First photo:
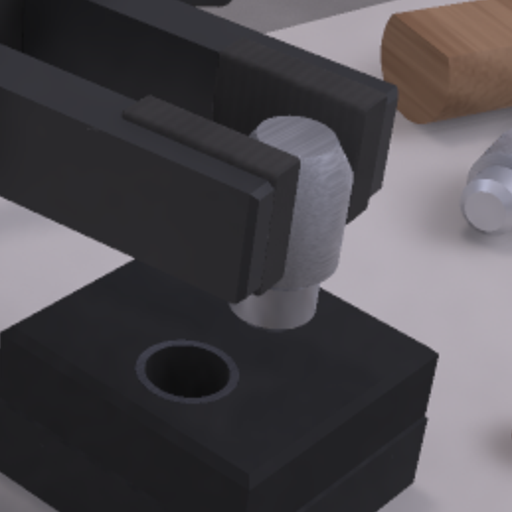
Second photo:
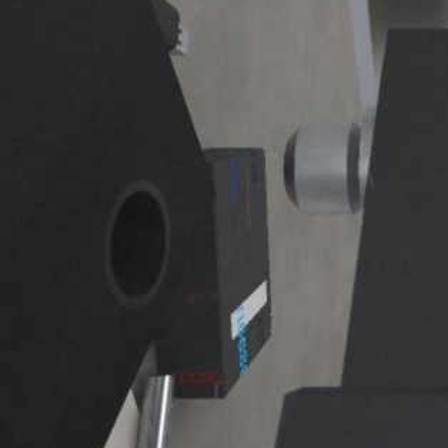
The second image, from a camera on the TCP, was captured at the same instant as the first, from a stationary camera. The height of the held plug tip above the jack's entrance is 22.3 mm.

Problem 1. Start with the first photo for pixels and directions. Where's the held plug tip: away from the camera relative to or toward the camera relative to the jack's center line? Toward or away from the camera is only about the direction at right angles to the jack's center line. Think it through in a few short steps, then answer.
The first photo: tip at (270, 313), jack at (187, 371)
The second photo: tip at (292, 168), jack at (140, 243)
Let g be the gap along the axis, d the offset away from the first photo's camera, and s the offset to the right in the first photo
s ≈ 14.8 mm
In the first photo it looks 12.9 mm out along the axis: 0.79 g + 0.61 d - 0.02 s = 12.9
In the second photo it looks 24.1 mm out along the axis: 0.89 g - 0.45 d + 0.06 s = 24.1
Solving: g = 22.4 mm, d = -7.3 mm
Final answer: Toward
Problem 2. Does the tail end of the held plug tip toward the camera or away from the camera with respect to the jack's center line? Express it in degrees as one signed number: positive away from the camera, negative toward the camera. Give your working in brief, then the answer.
Tip at (270, 313)
30 mm back along its center line: (289, 181)
If it were straight, that would be at (289, 181)
The difference has a component of 0.0 px away from the camera
At about 2.8 px/mm, that's 0.0 / 2.8 = 0.0 mm
Its tail end leans asin(0.0 / 30) = 0° that way
Final answer: 0
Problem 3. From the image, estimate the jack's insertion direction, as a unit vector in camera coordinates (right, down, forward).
[-0.11, 0.79, 0.60]
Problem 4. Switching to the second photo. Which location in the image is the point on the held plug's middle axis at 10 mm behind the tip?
(347, 168)
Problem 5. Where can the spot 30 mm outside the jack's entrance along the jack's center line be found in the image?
(321, 243)
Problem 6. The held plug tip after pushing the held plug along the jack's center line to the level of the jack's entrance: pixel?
(171, 168)
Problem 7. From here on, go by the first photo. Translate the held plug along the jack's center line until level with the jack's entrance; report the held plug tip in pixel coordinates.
(257, 403)
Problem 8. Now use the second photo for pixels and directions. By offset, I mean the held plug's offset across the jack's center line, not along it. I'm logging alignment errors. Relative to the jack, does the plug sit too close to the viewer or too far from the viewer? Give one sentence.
It sits too far from the viewer.
